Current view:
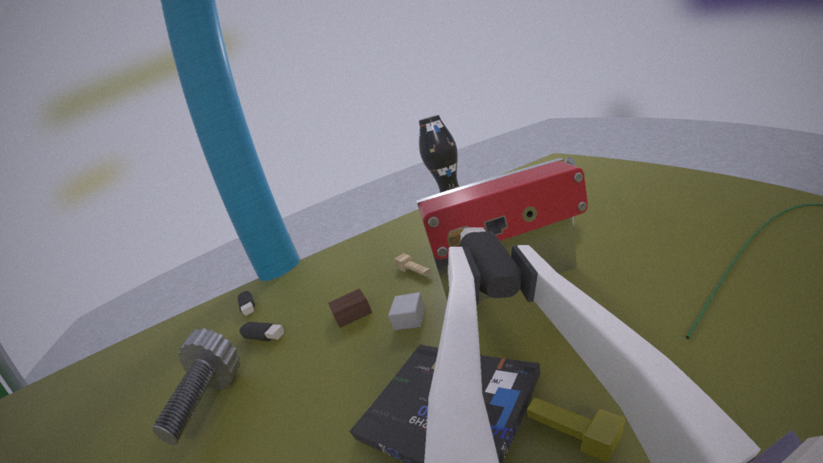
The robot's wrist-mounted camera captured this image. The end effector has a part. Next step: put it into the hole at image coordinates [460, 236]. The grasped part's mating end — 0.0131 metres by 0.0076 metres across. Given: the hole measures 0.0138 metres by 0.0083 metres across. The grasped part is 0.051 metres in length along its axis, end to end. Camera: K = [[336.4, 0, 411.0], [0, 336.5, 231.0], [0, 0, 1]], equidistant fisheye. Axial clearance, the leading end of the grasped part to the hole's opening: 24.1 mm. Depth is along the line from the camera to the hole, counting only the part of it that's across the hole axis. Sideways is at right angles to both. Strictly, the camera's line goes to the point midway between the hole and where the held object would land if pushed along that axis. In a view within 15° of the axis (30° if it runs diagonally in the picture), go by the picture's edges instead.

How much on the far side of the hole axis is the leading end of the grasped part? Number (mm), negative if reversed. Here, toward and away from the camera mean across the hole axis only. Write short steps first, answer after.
Leading end at (473, 234), hole at (460, 236)
Gap along the axis ≈ 24.1 mm
Pushed straight in, it lands at (463, 219)
Its miss has a component of 12.8 px towards the camera
Scale that way ≈ 1.62 px/mm
Offset = 12.8 / 1.62 = 7.9 mm
Answer: -7.9
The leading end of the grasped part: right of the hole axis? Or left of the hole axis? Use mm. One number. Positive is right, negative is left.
6.3
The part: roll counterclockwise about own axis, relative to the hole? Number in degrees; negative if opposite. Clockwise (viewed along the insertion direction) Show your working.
Across its leading end, its midline runs from (460, 234) to (485, 234)
Matched to the hole, that would run from (460, 238) to (485, 230)
So it's rolled about 16° clockwise
Answer: -16
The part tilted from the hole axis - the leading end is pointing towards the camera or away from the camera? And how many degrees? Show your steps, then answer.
If it were straight, the part would be seen about 25° from end-on
It's seen about 26° from end-on
Its tail end leans 26 - 25 = 1° away from the camera, so its leading end points towards the camera
Answer: towards, 1°
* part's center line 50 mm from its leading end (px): (502, 285)
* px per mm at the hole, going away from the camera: 1.6
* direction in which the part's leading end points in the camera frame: [-0.05, -0.37, 0.93]
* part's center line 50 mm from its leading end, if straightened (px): (504, 282)
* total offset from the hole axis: 10.1 mm
